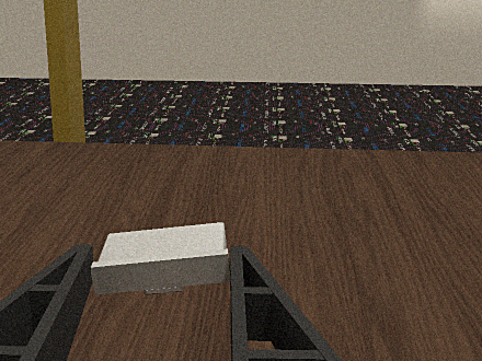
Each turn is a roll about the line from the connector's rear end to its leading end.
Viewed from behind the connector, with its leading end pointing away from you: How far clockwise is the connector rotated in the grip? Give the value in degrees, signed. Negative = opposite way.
-7.0

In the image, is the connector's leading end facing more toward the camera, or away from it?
Away

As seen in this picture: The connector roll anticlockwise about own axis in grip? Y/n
Yes

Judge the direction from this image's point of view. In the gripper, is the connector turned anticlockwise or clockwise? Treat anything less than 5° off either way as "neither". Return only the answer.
Anticlockwise

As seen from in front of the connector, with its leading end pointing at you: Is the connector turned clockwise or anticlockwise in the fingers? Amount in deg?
Clockwise, 7.0°
